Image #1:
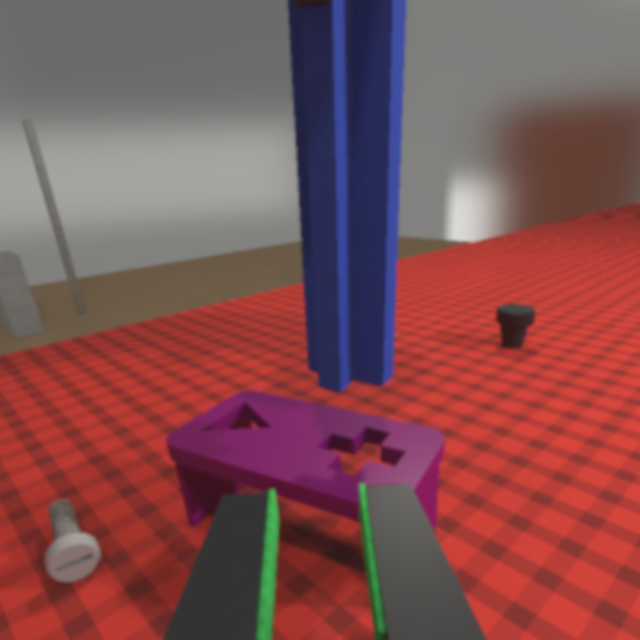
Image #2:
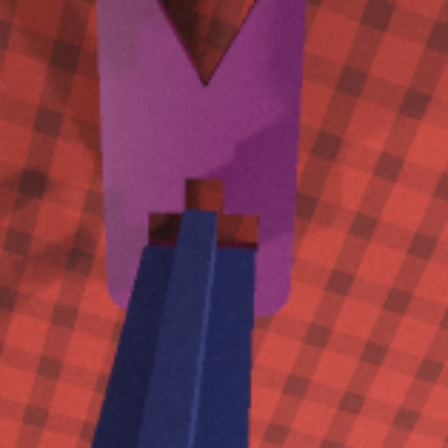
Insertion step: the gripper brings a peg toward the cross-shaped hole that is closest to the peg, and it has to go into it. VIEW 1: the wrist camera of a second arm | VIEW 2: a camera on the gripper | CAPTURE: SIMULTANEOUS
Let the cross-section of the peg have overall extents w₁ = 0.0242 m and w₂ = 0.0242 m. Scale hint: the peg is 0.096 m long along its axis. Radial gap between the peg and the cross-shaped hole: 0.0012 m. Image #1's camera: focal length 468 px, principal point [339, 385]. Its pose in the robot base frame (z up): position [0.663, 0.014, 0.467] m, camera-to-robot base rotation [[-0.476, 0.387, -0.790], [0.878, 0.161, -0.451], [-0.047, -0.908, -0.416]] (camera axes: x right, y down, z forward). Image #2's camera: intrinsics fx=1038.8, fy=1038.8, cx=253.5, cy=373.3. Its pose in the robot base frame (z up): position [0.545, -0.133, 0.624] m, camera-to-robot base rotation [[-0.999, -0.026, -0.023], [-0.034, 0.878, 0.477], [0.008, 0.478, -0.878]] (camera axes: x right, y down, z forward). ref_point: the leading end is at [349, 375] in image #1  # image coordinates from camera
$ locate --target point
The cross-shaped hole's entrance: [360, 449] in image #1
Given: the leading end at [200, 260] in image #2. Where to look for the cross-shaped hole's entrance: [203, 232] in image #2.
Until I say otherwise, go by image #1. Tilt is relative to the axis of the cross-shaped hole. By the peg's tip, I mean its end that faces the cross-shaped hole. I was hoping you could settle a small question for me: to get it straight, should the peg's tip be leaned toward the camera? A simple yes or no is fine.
Yes
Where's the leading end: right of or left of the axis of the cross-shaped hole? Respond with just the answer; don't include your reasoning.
left
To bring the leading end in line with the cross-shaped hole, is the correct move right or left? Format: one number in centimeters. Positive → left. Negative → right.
-0.24
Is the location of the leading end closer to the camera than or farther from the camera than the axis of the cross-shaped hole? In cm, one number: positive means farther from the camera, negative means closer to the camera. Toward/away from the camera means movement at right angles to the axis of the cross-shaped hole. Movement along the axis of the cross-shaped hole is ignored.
0.14
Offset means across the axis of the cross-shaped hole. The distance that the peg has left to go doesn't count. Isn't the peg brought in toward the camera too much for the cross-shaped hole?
No
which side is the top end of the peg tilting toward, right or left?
right
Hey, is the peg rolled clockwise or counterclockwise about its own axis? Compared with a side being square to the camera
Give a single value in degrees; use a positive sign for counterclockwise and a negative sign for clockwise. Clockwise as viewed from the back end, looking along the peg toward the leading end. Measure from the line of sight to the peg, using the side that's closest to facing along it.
-28
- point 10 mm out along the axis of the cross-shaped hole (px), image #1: [359, 421]
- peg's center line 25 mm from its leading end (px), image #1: [348, 292]
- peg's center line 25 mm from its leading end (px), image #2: [192, 313]
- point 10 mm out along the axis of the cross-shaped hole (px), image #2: [201, 247]
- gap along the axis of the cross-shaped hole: 2.45 cm
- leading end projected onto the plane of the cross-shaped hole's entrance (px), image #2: [204, 221]
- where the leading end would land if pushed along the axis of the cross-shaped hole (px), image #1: [352, 447]
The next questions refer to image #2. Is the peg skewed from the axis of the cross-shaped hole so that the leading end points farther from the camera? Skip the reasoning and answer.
no
